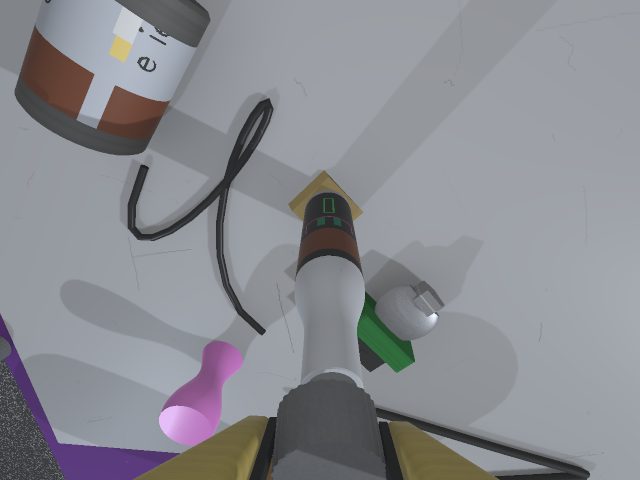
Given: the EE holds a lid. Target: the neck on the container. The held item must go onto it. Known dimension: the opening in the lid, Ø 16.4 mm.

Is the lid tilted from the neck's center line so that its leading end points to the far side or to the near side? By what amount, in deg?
0°
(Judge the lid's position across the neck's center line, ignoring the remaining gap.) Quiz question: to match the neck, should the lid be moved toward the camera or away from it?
Away from it
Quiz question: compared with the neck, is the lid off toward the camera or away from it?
Toward it
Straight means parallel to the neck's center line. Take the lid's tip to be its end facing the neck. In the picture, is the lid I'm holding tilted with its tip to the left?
Yes
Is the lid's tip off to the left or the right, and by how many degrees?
The left, 2°
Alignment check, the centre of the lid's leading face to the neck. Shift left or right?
right
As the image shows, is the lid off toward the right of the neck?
No
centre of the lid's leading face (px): [326, 412]
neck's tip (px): [331, 390]
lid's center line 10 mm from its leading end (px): [328, 460]
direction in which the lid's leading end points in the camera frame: [-0.03, -0.46, 0.89]
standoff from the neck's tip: 8 mm
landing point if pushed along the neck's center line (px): [326, 381]
